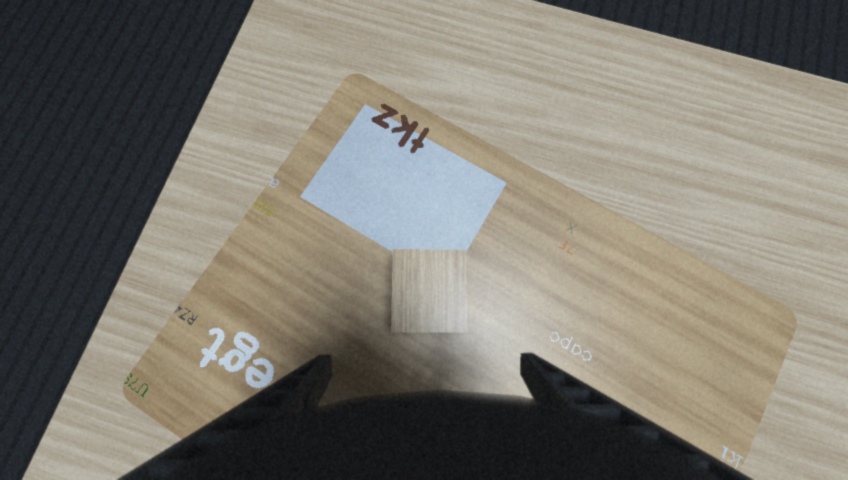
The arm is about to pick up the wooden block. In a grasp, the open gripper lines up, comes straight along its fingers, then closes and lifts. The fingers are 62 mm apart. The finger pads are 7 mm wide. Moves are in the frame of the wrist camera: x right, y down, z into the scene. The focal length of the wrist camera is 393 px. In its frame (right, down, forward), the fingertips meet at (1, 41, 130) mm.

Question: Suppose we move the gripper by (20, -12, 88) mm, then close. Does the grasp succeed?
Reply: No.
